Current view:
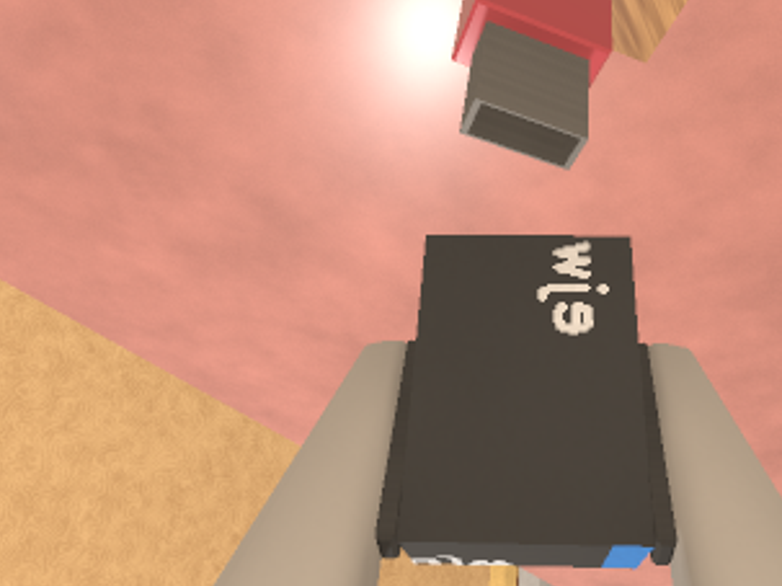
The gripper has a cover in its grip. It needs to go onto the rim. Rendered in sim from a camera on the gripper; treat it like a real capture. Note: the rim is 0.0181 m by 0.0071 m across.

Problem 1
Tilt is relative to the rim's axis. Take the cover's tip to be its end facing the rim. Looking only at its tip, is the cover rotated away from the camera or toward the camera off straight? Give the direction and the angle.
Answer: Toward the camera, 7.7°
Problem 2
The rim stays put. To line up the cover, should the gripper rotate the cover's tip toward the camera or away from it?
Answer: Rotate the tip 7.7° away from the camera.
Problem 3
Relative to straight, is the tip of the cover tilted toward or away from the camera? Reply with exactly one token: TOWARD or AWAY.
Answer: TOWARD
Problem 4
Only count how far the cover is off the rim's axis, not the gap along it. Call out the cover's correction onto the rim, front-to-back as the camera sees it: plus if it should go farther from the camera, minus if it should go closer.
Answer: +4.7 mm
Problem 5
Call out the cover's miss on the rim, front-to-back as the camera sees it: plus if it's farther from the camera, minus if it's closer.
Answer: -4.7 mm
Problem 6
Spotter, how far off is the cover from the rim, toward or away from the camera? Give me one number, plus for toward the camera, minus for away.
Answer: +4.7 mm
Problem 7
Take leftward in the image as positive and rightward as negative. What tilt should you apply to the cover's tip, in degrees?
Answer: -3.0°
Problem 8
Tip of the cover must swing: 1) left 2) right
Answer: 2
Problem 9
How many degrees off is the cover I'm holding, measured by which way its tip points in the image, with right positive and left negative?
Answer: -3.0°
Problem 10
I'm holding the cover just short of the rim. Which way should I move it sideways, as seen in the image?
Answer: Left.
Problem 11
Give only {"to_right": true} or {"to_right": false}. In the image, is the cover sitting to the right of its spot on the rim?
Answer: {"to_right": true}
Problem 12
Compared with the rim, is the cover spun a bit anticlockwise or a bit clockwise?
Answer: anticlockwise
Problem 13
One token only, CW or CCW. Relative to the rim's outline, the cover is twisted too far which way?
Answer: CCW
